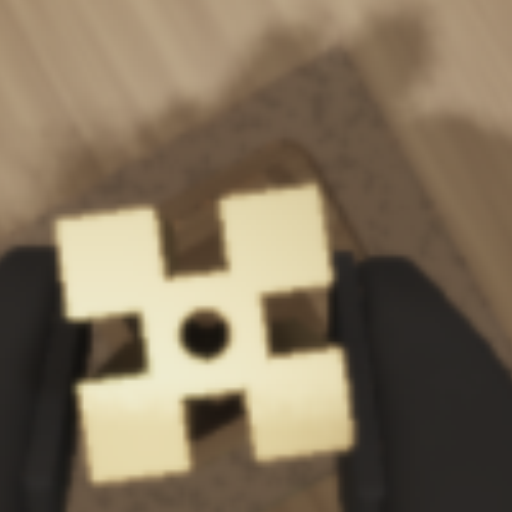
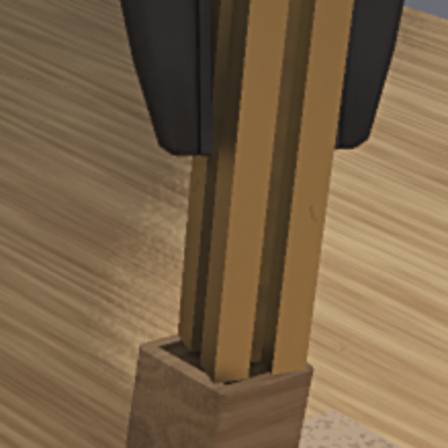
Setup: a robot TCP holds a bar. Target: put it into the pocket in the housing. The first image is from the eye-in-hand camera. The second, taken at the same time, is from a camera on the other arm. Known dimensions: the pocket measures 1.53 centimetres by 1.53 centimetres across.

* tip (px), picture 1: [207, 307]
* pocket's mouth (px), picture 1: [226, 326]
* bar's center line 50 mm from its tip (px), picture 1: [205, 327]
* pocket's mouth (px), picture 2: [226, 355]
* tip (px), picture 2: [240, 351]
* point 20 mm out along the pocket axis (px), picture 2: [246, 234]
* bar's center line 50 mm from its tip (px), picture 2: [273, 42]
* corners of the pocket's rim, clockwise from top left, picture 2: [157, 346], [226, 327], [296, 364], [226, 385]
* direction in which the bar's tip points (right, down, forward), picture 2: [0.00, 0.81, 0.59]
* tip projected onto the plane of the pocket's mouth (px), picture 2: [239, 360]
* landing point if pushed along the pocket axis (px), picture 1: [209, 305]
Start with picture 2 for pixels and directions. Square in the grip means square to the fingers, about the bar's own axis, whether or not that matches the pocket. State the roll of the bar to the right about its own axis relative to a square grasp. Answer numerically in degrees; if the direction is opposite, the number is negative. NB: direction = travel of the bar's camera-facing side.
10
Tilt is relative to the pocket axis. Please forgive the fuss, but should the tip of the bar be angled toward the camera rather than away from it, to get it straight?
Yes
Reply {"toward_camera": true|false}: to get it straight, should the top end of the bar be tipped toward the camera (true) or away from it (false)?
{"toward_camera": false}
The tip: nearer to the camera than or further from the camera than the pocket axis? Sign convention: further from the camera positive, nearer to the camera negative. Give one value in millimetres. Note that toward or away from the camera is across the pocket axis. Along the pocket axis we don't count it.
-1.3
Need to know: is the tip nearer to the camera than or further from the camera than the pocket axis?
nearer
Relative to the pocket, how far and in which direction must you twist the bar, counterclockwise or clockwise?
Twist it 22° counterclockwise.
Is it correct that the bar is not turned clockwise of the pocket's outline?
No
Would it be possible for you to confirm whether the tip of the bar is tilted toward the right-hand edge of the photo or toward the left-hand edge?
It is tilted toward the right-hand edge.
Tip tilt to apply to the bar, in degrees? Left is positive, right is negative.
+3°
